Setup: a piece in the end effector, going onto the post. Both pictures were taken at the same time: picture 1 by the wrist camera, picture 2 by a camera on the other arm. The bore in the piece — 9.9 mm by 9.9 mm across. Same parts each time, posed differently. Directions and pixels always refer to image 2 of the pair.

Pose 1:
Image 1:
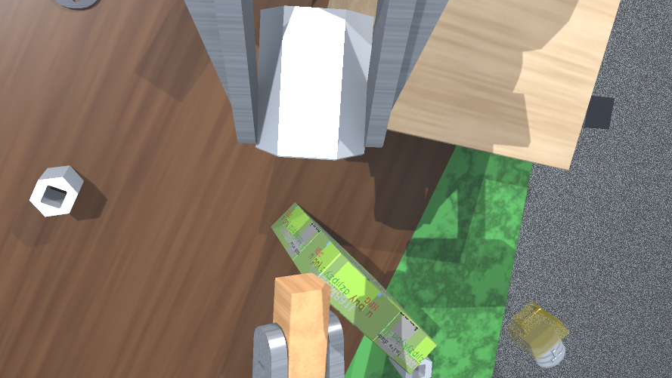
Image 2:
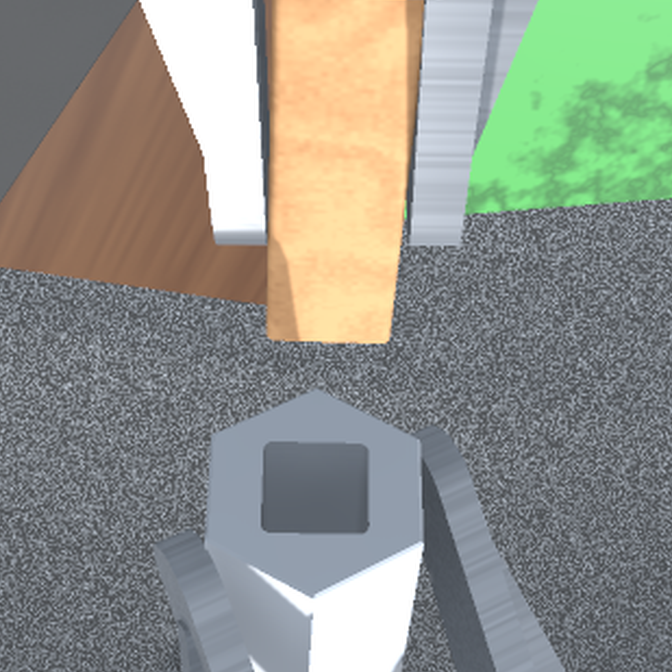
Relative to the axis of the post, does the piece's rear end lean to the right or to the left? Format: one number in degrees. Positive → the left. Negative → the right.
0.0
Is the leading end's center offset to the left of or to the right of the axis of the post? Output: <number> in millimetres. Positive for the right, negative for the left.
0.0
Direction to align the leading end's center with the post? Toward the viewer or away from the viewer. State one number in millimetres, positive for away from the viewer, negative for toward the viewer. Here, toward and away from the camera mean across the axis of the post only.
-0.1
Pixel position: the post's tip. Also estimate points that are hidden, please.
(328, 293)

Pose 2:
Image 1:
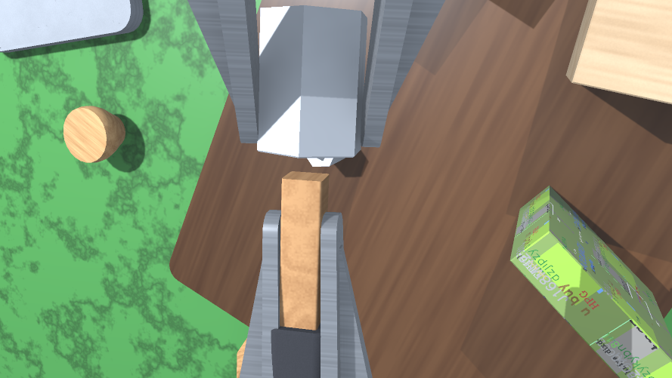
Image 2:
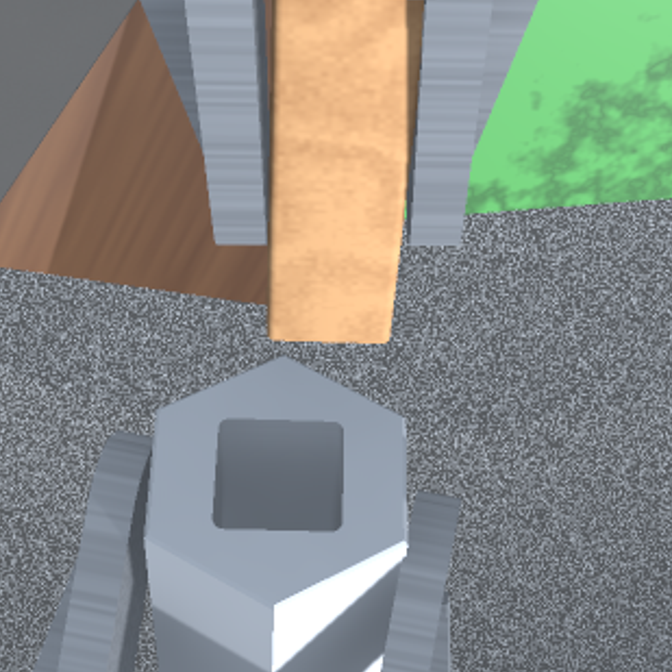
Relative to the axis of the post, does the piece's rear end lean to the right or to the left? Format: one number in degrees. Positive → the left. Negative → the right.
0.1
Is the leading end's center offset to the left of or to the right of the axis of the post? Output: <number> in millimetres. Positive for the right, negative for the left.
-3.1
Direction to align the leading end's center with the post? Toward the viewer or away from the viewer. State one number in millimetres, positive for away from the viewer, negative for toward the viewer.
11.9
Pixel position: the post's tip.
(328, 293)

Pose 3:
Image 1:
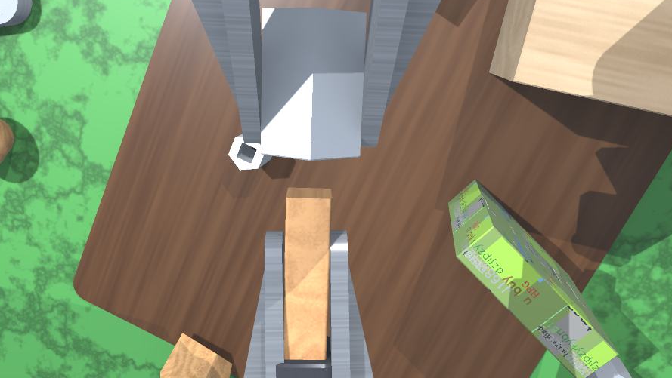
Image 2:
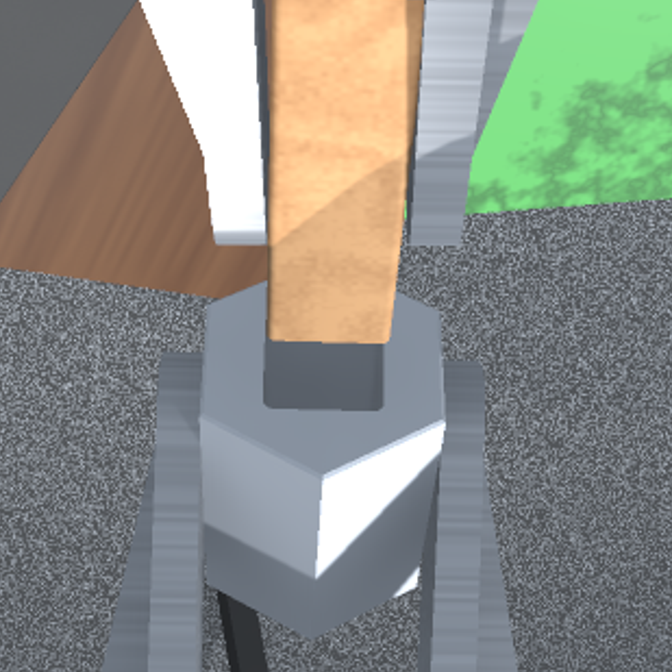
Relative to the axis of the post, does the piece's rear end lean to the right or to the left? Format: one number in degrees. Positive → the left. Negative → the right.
0.0
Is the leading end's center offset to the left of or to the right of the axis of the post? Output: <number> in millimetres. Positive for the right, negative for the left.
0.0
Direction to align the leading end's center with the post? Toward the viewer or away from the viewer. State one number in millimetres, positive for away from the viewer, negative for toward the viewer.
0.0
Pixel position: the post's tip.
(328, 293)

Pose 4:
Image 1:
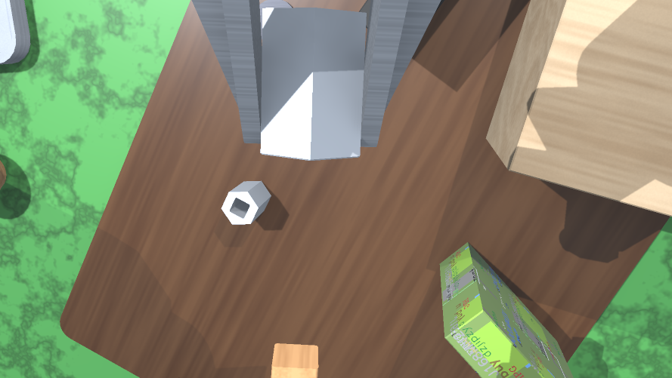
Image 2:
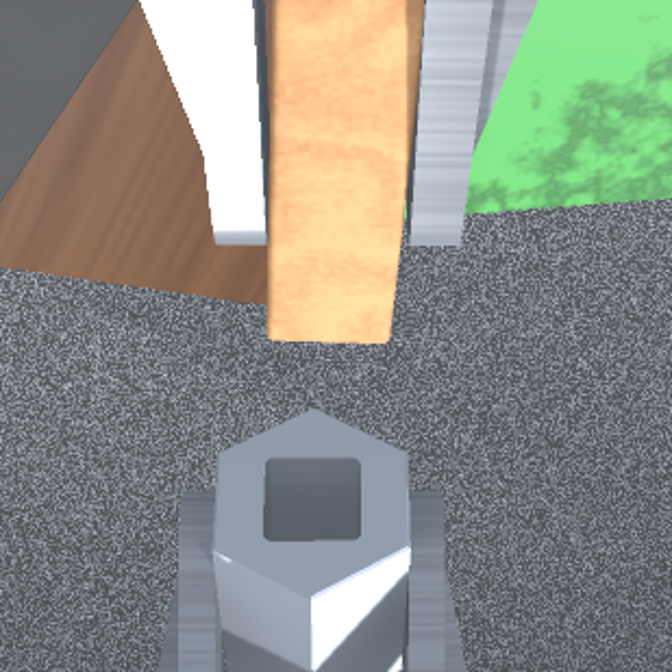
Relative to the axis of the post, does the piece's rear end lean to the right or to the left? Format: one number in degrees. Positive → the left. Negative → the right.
-2.5
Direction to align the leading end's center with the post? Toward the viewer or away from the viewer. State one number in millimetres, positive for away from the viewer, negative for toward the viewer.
-7.0
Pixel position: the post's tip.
(328, 293)

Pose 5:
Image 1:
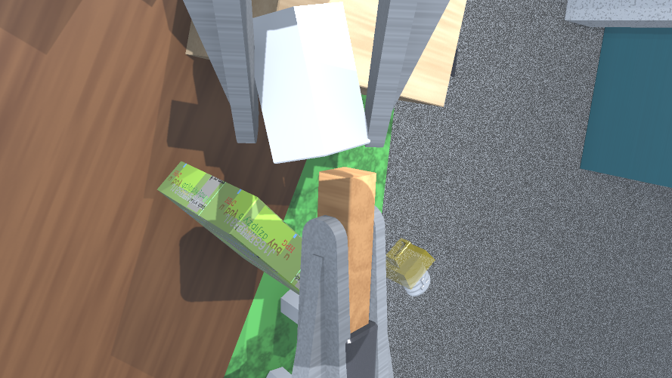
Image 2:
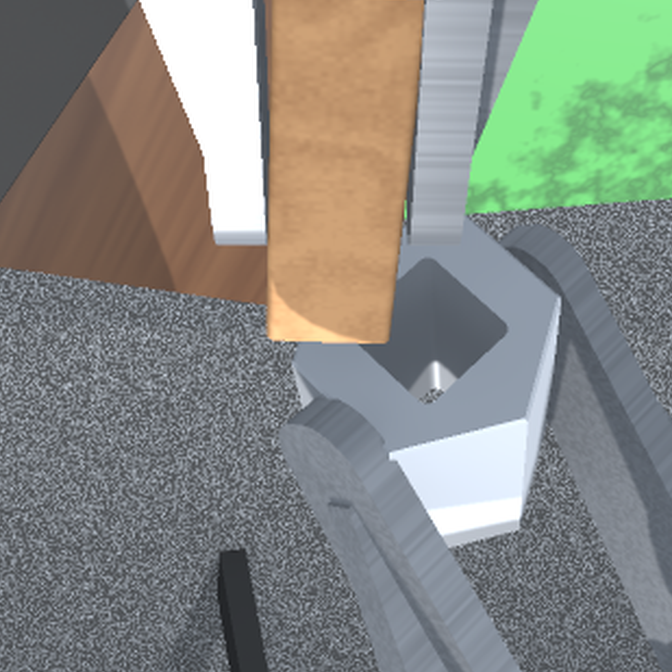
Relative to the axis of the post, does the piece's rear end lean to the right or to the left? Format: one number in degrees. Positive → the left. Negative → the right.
-5.8
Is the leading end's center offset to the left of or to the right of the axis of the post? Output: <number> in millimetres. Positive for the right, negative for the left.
8.2
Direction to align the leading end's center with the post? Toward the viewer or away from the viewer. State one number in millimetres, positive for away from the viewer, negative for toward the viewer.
-1.8
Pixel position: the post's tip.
(328, 293)

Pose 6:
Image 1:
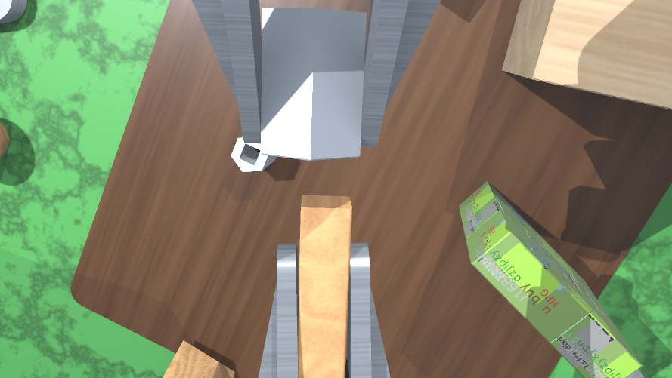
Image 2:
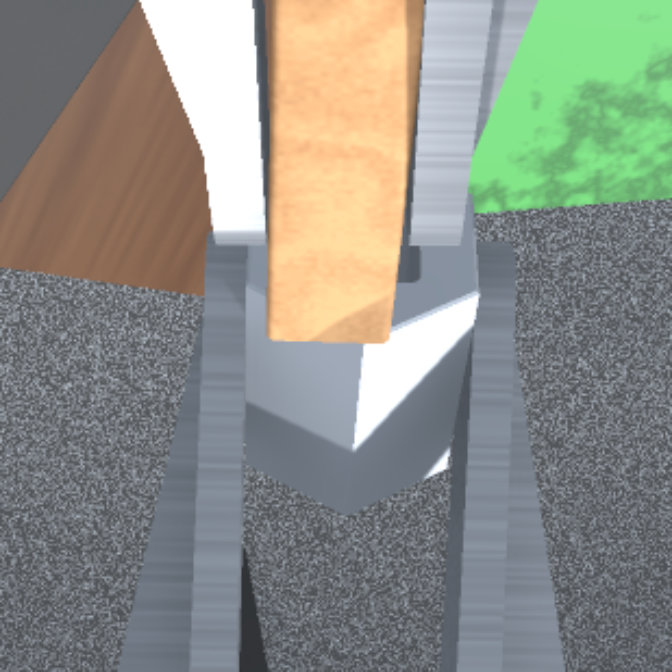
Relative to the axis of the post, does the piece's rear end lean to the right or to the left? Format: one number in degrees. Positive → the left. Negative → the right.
0.1
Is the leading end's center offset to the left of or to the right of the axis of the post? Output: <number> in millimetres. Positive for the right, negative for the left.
2.5
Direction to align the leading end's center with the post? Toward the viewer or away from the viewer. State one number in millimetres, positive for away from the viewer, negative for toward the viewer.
-12.7
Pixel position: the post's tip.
(328, 293)
